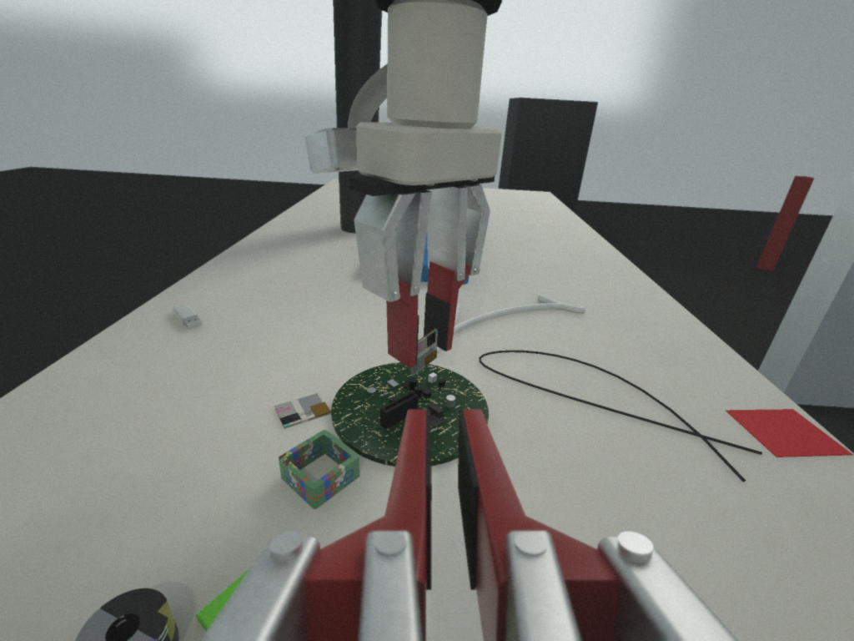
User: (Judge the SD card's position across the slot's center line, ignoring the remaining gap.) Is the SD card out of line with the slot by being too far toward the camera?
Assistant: No
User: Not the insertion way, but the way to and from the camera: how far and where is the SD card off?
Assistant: 35.1 mm too far from the camera
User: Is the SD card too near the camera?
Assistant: No
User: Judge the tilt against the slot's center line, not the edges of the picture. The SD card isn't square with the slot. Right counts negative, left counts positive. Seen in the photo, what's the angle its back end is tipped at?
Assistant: 3°
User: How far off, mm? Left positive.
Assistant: -15.5 mm
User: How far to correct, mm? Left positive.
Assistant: 15.5 mm
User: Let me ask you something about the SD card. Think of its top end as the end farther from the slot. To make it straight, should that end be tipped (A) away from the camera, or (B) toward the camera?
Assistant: A
